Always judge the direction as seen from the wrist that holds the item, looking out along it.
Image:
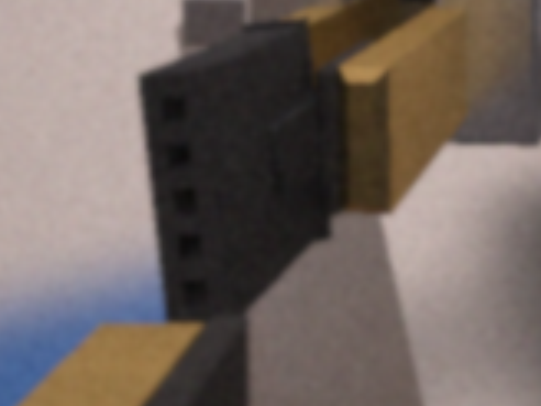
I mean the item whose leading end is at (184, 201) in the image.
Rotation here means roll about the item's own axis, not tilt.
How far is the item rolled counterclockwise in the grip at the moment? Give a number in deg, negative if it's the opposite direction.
-6
